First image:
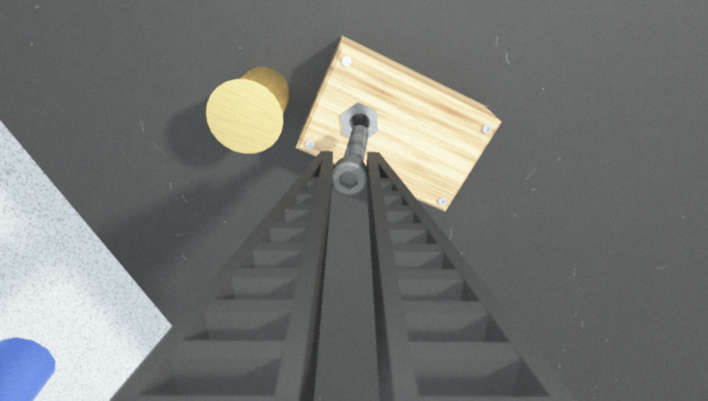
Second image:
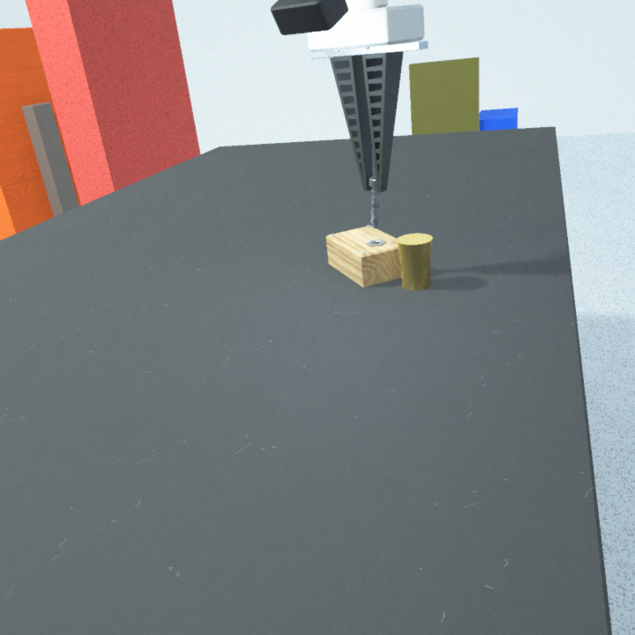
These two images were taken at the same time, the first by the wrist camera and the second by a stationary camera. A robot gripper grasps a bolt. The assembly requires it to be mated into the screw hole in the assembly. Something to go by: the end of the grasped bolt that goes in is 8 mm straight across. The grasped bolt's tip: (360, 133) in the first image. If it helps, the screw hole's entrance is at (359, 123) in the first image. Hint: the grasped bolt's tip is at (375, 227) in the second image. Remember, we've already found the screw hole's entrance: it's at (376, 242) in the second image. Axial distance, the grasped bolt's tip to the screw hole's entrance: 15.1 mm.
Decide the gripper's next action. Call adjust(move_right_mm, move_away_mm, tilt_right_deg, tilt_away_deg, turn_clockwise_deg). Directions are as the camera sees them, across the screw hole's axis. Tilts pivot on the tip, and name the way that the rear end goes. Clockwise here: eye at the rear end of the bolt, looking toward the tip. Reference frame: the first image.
adjust(0.1, -0.1, 5, 0, 0)
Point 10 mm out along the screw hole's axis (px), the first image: (360, 129)
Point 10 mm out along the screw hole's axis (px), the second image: (375, 232)
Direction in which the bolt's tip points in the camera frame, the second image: [0.03, 0.88, 0.47]
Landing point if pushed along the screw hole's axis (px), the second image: (376, 242)
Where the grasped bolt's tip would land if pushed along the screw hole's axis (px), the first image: (359, 123)
